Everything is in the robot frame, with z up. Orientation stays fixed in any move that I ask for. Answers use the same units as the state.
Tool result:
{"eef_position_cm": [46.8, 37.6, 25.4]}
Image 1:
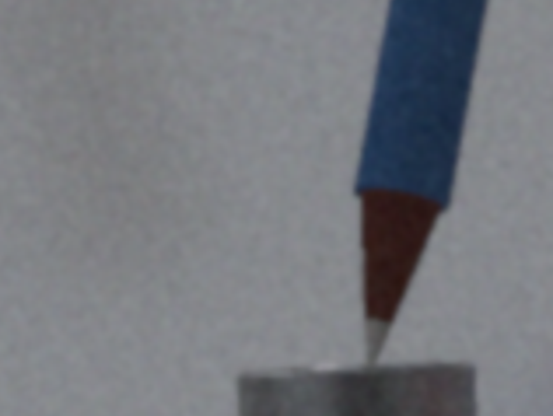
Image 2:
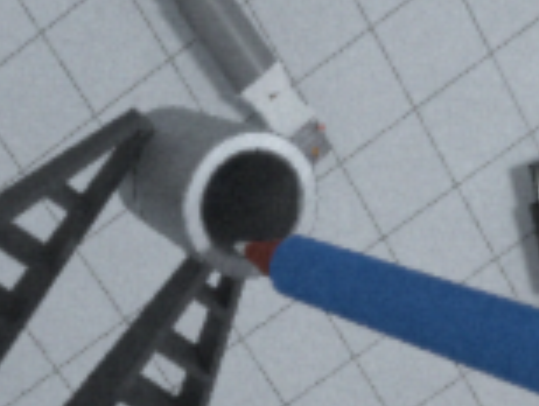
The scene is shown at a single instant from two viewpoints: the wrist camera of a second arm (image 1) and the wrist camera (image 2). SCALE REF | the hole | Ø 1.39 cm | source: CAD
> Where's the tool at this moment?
[46.8, 37.6, 25.4]
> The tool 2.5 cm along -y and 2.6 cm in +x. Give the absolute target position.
[49.4, 35.1, 25.4]
